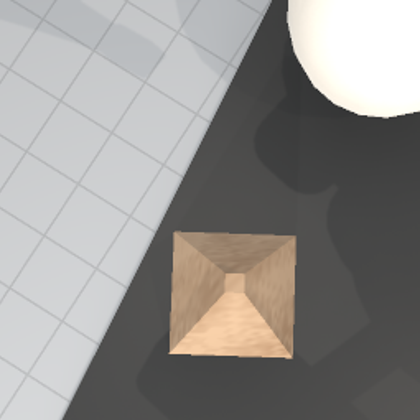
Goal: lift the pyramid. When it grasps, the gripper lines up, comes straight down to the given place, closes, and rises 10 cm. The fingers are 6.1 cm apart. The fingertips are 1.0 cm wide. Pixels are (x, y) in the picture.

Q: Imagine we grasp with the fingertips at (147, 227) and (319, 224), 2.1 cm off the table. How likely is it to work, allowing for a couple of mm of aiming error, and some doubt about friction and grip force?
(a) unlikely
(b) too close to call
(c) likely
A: a
